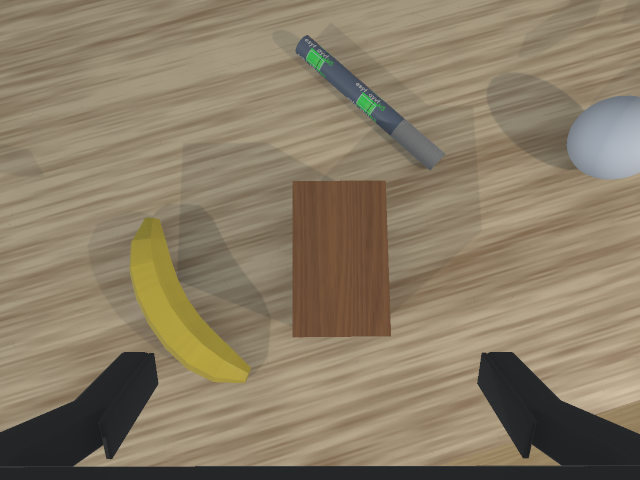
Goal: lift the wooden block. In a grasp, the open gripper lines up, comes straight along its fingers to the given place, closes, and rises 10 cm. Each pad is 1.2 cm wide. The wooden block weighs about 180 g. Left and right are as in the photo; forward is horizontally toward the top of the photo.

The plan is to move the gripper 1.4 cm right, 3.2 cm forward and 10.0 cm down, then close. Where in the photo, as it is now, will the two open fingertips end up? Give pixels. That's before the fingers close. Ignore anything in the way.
(252, 280) and (429, 280)

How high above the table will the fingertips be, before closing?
5.1 cm

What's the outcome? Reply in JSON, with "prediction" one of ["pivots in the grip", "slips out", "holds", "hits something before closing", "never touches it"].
{"prediction": "holds"}

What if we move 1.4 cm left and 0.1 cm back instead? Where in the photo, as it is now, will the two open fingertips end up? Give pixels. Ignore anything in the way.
(113, 370) and (436, 370)

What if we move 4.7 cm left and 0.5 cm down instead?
(25, 365) and (337, 365)

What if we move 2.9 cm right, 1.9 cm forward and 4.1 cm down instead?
(263, 306) and (503, 306)

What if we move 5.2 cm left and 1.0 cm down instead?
(22, 362) and (322, 362)
